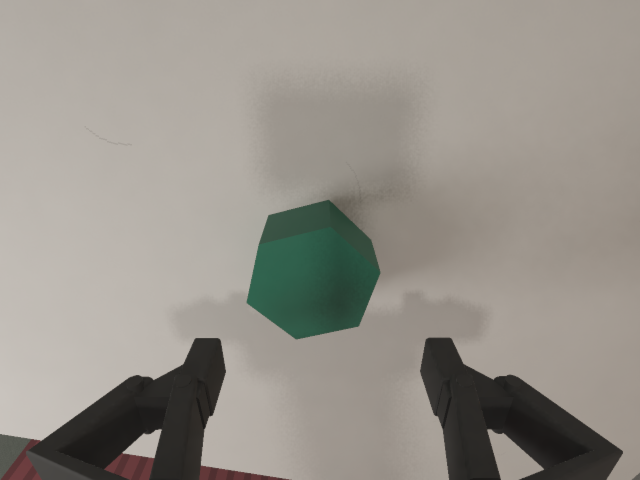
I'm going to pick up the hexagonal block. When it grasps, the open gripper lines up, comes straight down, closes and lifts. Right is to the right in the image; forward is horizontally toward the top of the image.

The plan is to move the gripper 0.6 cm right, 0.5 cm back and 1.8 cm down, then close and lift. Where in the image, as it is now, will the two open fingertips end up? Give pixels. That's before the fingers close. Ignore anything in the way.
[249, 331] and [423, 331]

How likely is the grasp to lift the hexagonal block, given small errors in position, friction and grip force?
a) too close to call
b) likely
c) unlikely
c

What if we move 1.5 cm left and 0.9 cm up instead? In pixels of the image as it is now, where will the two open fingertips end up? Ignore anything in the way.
[174, 375] and [386, 375]

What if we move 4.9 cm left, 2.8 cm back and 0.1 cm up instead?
[111, 409] and [293, 409]
